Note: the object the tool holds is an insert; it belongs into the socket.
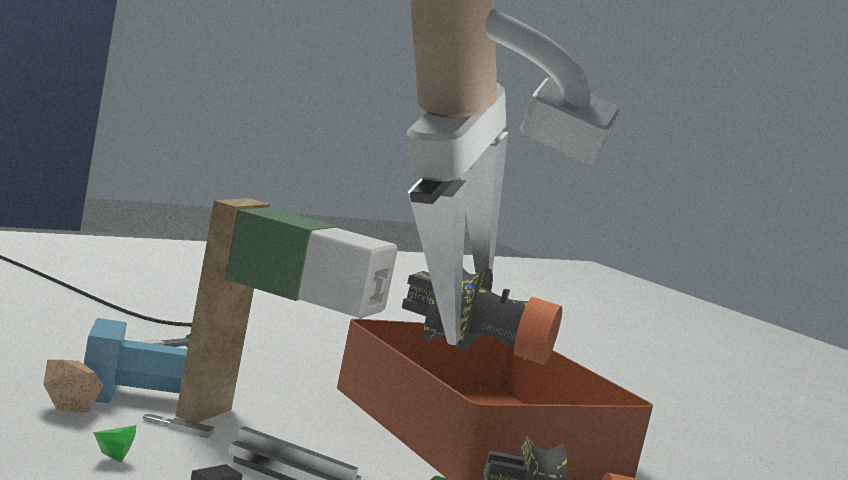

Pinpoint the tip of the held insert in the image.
(411,288)
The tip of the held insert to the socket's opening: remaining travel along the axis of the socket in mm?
20.0 mm
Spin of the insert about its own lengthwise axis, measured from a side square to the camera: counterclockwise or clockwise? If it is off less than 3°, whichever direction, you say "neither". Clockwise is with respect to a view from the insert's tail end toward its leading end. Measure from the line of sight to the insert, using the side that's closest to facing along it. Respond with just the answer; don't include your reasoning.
Counterclockwise
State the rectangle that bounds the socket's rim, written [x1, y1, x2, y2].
[369, 269, 389, 306]
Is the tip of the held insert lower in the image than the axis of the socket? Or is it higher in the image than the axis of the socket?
Higher
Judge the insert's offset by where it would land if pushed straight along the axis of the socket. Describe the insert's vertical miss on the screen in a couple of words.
Too far up
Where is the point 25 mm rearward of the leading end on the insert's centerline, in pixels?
(450,301)
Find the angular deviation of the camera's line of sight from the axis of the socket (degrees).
68
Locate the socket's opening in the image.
(379,287)
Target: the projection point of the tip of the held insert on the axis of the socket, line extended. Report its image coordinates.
(409,296)
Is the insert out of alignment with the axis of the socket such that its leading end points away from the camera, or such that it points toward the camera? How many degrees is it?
2° toward
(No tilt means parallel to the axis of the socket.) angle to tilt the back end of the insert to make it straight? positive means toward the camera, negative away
+2°
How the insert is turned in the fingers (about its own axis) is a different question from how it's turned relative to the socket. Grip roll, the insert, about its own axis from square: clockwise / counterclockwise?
Clockwise
